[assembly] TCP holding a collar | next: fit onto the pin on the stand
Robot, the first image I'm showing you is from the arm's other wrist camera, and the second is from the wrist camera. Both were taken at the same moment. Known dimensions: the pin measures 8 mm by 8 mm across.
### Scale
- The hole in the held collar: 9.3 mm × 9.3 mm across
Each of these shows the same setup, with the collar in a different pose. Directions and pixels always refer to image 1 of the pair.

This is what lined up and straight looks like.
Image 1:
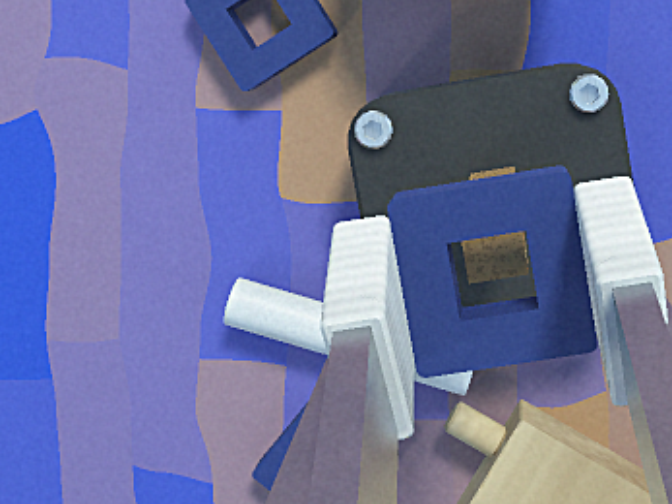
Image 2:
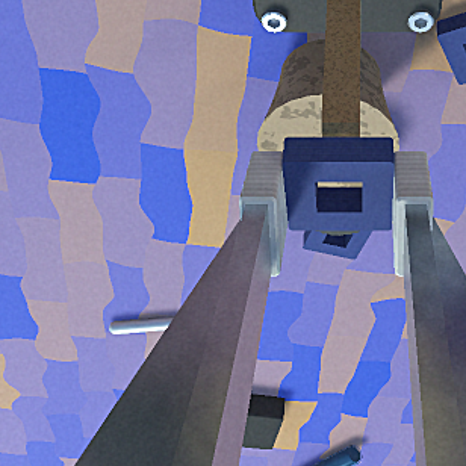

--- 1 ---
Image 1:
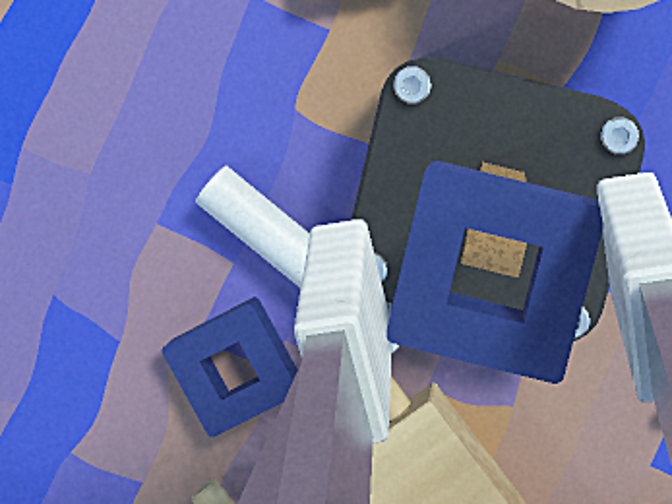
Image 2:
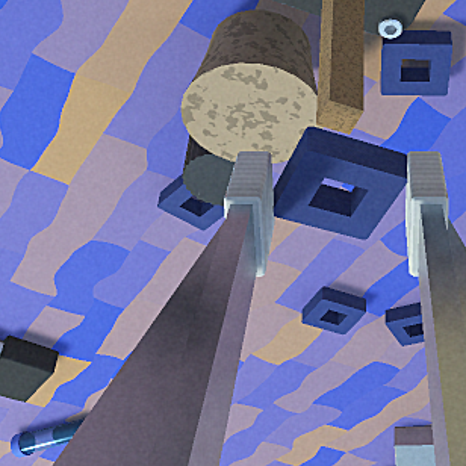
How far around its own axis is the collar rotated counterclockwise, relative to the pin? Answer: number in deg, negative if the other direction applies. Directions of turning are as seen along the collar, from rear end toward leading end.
0

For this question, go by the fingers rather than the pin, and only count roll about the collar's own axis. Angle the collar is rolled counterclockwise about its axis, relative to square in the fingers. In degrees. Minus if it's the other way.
-23

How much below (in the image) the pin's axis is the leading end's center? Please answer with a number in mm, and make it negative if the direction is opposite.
-0.1

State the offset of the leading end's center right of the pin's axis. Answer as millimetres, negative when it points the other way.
-0.1
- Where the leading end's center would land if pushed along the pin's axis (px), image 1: [495, 242]
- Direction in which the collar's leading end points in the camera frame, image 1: [0.05, -0.12, 0.99]

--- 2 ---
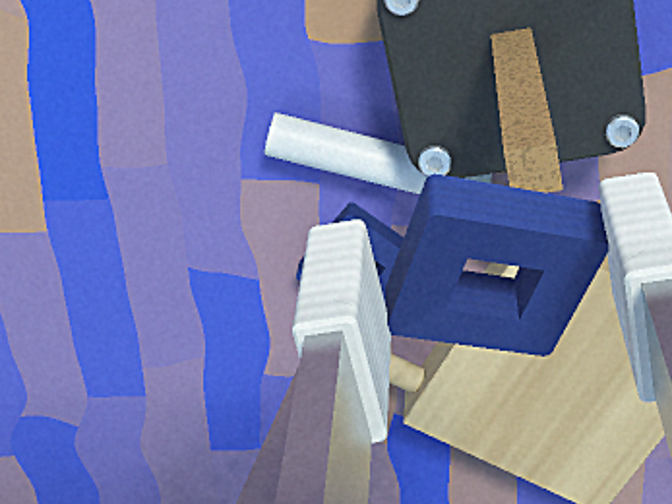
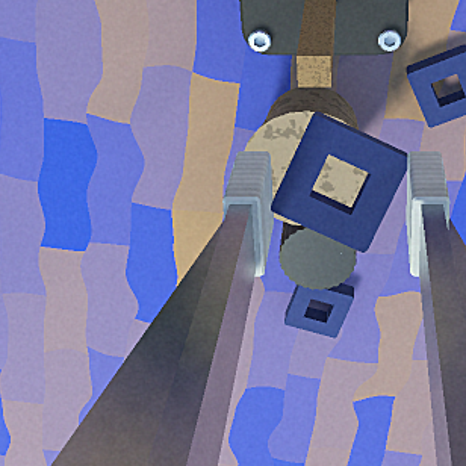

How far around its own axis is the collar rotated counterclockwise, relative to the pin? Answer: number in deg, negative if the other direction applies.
-26

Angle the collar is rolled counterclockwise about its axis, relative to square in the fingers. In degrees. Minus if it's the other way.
-25

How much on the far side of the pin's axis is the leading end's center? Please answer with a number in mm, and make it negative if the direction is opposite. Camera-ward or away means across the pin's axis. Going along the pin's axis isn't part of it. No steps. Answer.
-7.5

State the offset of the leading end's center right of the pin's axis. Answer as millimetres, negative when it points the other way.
-7.1
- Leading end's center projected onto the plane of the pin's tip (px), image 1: [481, 131]
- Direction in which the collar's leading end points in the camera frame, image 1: [-0.04, -0.69, 0.72]

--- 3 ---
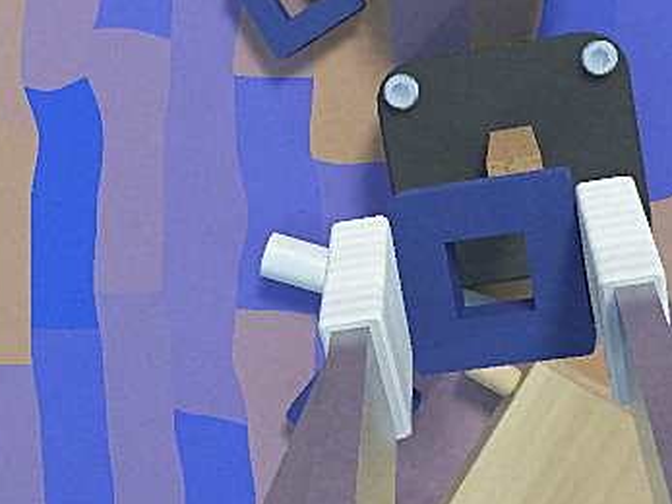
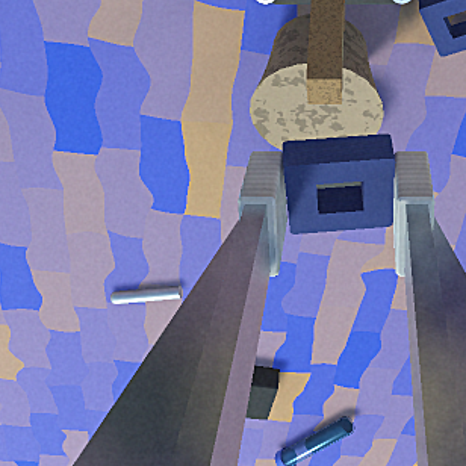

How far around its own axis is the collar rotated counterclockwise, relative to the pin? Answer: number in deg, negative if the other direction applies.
0

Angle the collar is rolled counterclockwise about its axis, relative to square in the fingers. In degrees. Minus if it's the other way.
0

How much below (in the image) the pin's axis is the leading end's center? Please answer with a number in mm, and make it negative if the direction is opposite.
5.9

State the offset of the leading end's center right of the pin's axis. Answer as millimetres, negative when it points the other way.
-2.9
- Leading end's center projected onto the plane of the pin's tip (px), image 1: [497, 225]
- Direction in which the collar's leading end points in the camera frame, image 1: [0.15, -0.12, 0.98]
